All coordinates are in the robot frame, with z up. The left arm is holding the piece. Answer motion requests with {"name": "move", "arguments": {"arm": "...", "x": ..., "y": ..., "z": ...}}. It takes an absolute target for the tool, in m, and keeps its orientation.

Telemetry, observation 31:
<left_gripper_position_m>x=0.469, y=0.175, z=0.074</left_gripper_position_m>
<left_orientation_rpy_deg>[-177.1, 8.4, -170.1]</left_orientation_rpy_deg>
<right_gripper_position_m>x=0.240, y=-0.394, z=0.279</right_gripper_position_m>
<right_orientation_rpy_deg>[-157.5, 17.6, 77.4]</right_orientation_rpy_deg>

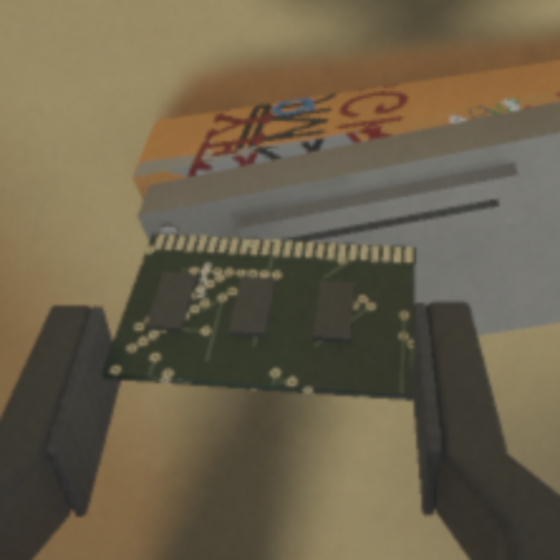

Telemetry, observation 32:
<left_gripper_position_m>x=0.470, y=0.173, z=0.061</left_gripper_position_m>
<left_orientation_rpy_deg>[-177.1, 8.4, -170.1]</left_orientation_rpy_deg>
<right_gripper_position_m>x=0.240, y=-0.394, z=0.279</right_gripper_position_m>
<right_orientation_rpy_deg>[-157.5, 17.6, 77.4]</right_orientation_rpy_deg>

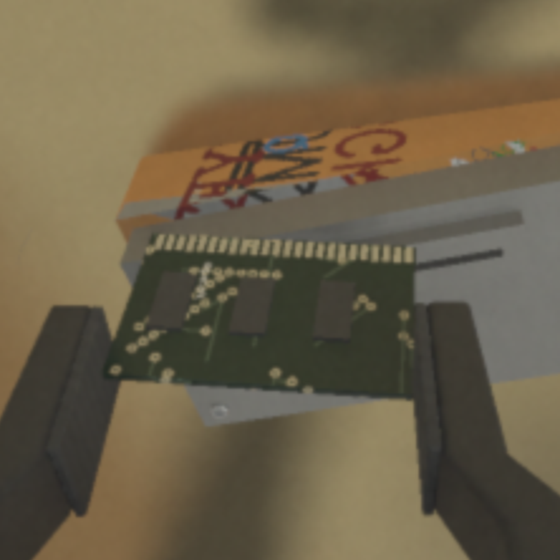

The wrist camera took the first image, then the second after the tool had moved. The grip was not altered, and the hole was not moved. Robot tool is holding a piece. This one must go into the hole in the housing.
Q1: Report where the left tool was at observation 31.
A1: x=0.469, y=0.175, z=0.074

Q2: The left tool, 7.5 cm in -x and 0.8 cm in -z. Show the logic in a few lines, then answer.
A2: Now at x=0.470, y=0.173, z=0.061
Move by x=-0.075, y=0.000, z=-0.008
x: 0.470 - 0.075 = 0.395
y: 0.173 + 0.000 = 0.173
z: 0.061 - 0.008 = 0.053
Answer: {"name": "move", "arguments": {"arm": "left", "x": 0.395, "y": 0.173, "z": 0.053}}
